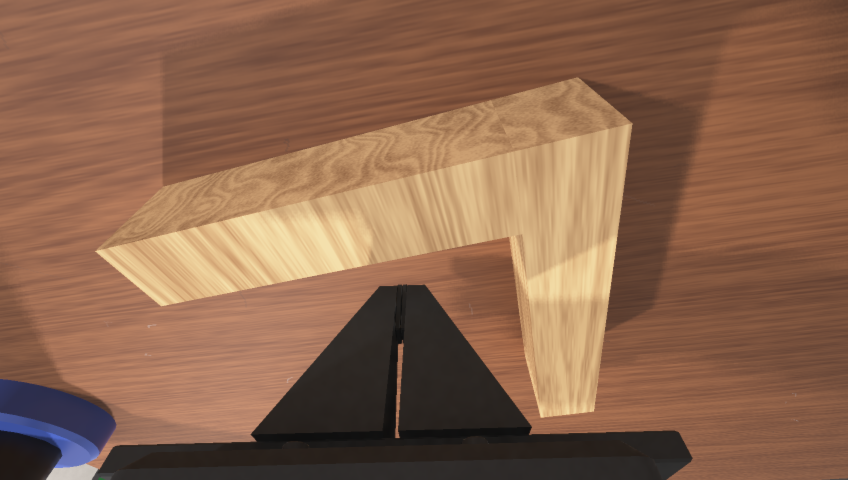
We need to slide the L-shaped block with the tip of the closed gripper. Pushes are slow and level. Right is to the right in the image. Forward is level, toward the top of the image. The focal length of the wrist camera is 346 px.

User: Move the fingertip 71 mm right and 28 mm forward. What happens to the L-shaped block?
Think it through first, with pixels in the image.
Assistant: The push goes from (403, 291) to (639, 227).
In the image, it goes mostly right.
The center of mass is at (463, 259). Projected to the push's height, it's at (465, 272).
The push's line passes through the center of mass.
Pushing right, through the center of mass, slides it with almost no turn.
Answer: It slides along with almost no turn.

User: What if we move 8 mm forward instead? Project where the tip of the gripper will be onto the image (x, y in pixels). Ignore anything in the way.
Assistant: (402, 275)

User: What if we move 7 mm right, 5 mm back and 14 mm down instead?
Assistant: (424, 272)

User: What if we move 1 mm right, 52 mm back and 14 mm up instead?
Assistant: (408, 400)

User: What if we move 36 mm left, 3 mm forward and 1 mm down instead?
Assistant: (298, 284)

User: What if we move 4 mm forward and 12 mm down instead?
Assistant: (404, 260)

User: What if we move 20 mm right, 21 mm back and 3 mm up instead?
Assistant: (458, 335)
